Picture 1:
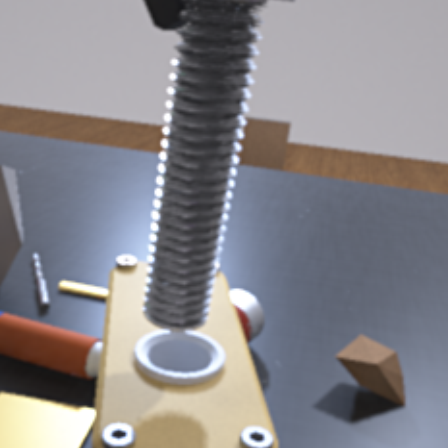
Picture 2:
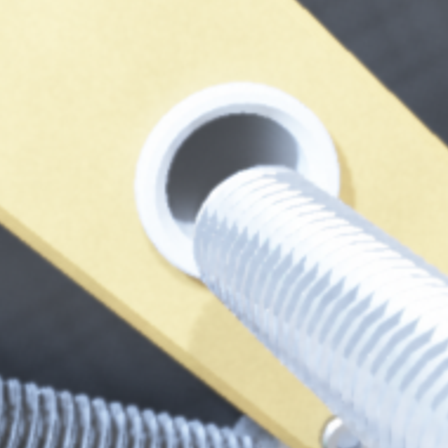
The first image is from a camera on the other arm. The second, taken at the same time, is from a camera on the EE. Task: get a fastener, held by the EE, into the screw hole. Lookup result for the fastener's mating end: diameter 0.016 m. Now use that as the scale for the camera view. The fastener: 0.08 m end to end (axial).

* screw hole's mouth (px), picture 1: (180, 351)
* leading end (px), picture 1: (174, 315)
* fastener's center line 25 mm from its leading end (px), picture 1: (190, 218)
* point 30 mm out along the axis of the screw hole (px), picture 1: (190, 238)
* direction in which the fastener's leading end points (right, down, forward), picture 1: [-0.14, 0.85, 0.51]
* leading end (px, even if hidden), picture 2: (261, 236)
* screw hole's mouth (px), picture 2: (242, 188)
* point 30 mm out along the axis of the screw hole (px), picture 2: (326, 274)
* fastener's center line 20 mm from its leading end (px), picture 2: (334, 297)
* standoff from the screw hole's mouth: 10.7 mm
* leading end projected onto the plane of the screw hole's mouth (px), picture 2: (234, 207)
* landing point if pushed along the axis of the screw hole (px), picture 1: (171, 353)
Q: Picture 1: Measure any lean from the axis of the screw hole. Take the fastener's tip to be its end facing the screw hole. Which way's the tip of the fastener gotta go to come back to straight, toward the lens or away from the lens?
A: Toward
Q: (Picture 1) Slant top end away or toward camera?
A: away
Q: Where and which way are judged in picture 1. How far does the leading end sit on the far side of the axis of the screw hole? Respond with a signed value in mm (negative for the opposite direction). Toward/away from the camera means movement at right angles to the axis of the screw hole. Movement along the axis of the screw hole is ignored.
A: -1.1
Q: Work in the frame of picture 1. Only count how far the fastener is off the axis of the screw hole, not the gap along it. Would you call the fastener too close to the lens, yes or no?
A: Yes
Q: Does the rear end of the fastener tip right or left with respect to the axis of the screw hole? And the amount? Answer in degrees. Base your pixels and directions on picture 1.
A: 3 deg right
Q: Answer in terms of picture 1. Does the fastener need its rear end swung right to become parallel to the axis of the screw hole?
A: no
